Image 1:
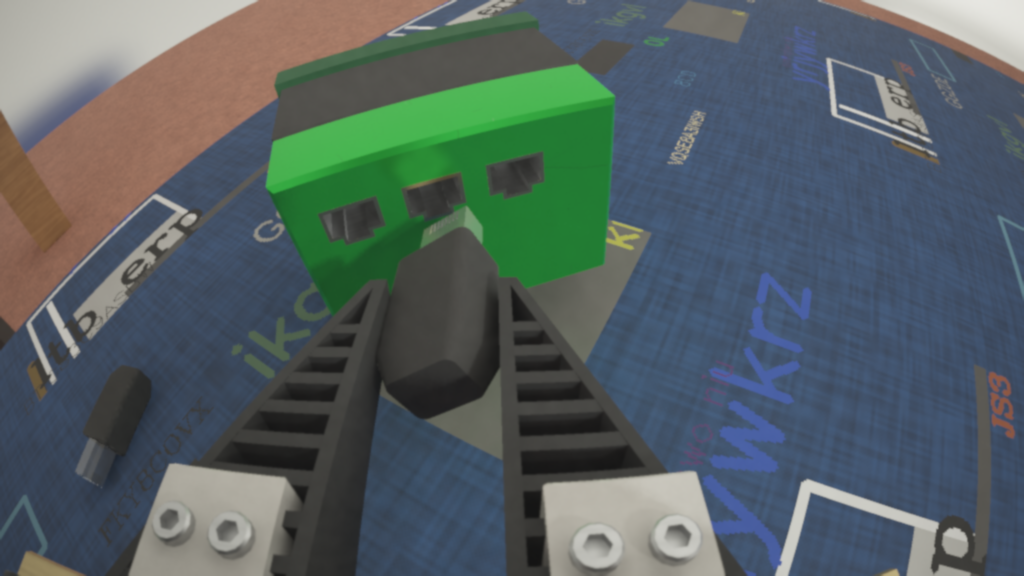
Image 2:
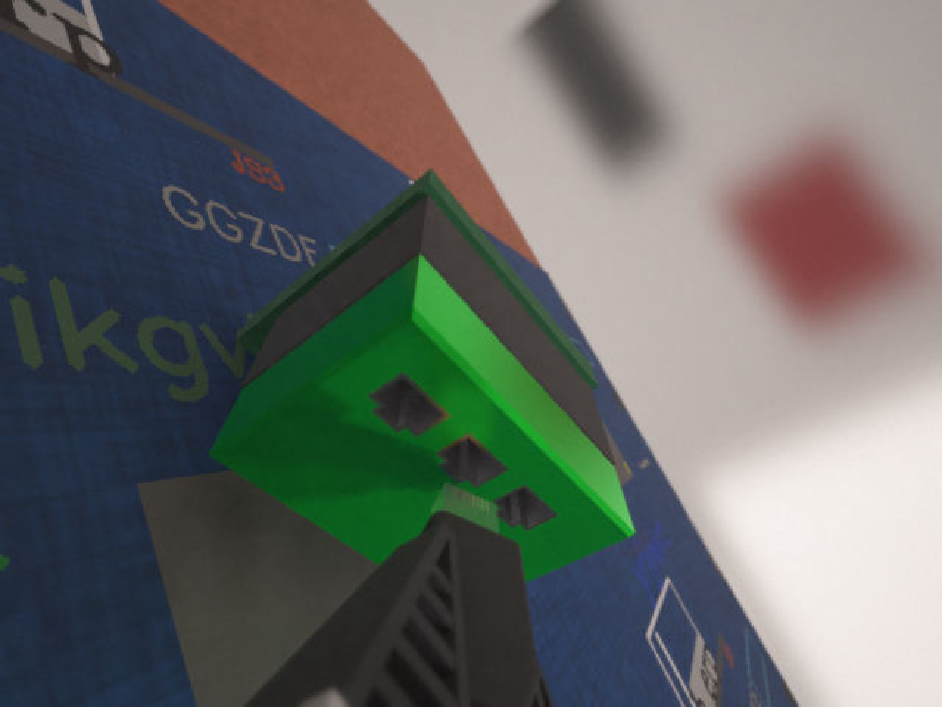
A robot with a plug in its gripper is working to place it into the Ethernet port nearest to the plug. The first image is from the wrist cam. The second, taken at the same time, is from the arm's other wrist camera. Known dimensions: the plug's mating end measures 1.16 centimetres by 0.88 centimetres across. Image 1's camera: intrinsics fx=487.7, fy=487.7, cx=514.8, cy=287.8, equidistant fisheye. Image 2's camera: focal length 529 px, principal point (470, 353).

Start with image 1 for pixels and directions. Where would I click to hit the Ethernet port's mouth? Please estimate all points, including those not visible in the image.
(434, 195)
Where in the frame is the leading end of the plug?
(453, 227)
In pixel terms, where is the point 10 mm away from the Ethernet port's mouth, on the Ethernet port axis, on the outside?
(443, 220)
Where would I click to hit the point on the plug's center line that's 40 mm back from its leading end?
(438, 355)
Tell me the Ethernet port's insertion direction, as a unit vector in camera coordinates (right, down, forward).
[-0.32, -0.70, 0.64]
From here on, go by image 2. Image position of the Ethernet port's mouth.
(472, 461)
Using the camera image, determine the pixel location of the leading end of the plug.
(464, 505)
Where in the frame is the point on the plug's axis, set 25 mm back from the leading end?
(463, 593)
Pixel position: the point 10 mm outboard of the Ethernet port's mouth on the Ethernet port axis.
(474, 498)
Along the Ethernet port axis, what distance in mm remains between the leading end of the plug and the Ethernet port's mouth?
8.5 mm
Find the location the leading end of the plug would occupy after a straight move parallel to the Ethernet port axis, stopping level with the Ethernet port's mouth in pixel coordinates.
(463, 474)
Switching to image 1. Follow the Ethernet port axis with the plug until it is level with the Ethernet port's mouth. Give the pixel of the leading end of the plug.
(445, 206)
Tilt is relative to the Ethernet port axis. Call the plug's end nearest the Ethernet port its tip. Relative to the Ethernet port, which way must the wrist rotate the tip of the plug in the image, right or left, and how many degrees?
Left, 14 degrees
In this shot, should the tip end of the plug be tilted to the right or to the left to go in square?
It should be tilted to the left.
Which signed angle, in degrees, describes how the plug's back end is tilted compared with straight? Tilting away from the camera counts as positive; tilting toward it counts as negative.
-13°
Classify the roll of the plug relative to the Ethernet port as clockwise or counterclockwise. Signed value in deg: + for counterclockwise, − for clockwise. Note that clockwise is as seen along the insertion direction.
24
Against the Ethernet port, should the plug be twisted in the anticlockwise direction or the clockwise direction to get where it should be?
clockwise
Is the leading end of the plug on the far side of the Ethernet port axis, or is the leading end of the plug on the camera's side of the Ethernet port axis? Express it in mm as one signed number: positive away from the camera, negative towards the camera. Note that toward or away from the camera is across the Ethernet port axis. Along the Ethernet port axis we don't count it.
4.2
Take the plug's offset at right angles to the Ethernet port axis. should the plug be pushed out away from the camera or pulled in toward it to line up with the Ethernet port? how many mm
pulled in toward the camera, 4.2 mm
